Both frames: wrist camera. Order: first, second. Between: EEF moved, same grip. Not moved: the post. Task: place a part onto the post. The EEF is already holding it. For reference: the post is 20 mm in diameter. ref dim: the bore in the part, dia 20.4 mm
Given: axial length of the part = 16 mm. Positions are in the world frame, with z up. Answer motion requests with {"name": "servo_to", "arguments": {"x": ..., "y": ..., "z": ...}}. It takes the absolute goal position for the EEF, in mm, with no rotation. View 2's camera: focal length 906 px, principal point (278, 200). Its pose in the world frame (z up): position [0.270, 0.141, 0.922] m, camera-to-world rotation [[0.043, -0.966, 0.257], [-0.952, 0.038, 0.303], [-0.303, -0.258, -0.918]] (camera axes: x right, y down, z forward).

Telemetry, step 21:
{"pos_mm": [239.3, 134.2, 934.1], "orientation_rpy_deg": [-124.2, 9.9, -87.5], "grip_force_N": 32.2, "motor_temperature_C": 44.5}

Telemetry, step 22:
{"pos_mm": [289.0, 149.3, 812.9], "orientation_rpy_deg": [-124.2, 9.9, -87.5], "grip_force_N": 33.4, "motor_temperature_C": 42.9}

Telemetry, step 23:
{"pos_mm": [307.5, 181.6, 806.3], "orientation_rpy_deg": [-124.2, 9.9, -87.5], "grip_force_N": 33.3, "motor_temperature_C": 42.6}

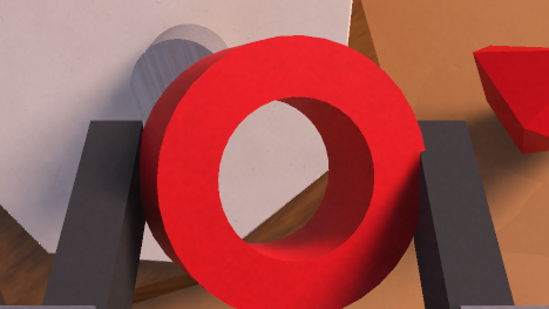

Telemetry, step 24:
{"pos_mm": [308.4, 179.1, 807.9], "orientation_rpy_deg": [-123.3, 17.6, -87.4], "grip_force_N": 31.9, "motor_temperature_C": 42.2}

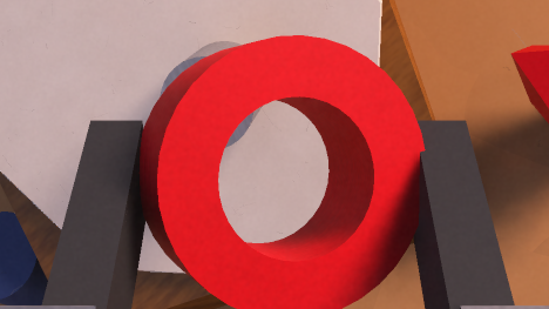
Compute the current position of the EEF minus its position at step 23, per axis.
[0.9, -2.5, 1.6]
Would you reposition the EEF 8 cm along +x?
{"name": "servo_to", "arguments": {"x": 388.4, "y": 179.1, "z": 807.9}}
